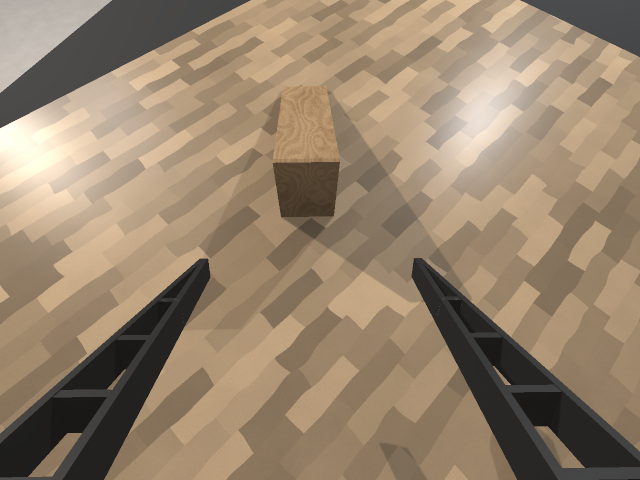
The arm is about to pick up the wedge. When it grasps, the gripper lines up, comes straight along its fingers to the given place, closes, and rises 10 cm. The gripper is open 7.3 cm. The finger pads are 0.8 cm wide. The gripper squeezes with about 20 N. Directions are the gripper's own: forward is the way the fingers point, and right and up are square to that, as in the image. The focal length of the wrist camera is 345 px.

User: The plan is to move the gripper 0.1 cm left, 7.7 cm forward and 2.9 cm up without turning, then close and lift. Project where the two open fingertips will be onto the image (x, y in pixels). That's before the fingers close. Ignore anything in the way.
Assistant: (240, 151) and (378, 152)

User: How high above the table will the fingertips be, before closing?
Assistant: 2.4 cm

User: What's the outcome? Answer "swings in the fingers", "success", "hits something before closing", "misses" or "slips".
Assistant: success

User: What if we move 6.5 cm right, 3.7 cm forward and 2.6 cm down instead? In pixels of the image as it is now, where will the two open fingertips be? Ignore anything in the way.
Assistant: (369, 279) and (516, 279)

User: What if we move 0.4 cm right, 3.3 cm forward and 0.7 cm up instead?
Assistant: (237, 217) and (403, 218)
